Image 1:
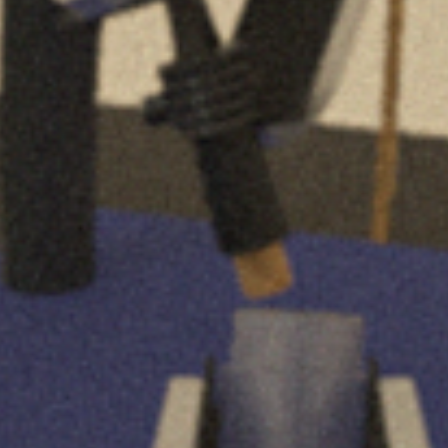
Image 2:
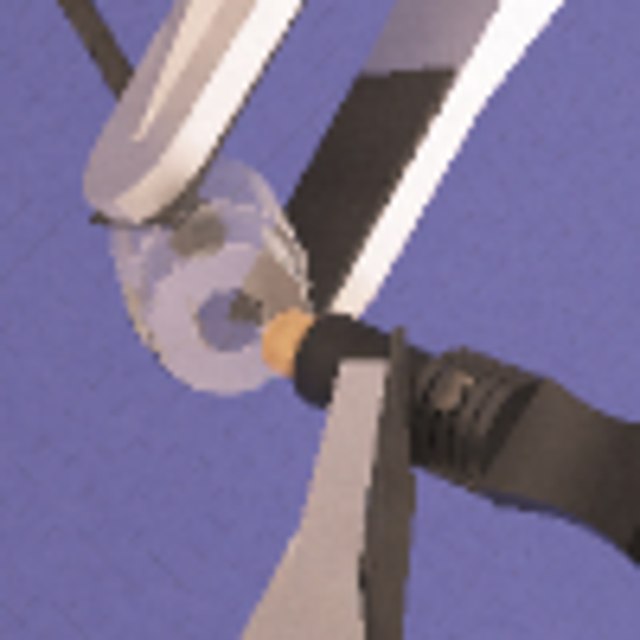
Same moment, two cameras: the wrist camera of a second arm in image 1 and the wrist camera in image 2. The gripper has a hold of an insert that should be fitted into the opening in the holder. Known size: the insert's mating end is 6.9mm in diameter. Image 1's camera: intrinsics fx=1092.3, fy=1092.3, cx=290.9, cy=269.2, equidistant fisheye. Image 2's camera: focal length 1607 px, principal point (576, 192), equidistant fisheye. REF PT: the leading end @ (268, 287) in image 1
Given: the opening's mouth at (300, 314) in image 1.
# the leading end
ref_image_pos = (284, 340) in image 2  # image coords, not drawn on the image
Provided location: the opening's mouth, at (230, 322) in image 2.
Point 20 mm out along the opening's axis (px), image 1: (310, 173)
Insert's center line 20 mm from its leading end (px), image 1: (228, 151)
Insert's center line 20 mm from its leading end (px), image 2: (418, 397)
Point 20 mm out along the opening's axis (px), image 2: (265, 413)
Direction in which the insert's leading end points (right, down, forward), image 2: [-0.78, -0.22, 0.59]
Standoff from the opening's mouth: 3.2 mm
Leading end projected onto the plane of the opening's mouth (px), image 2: (278, 327)
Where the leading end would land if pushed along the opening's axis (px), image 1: (266, 310)
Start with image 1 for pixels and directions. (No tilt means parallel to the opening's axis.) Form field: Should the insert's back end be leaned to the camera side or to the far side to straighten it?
The back end should be leaned 24° to the far side.
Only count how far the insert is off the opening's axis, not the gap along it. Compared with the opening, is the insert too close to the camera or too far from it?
Too close
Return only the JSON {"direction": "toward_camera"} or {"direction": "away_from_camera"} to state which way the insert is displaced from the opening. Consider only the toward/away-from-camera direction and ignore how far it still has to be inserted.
{"direction": "toward_camera"}
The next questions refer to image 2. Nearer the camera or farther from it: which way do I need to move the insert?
Nearer the camera.
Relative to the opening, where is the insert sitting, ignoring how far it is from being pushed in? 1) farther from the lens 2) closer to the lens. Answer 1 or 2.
1
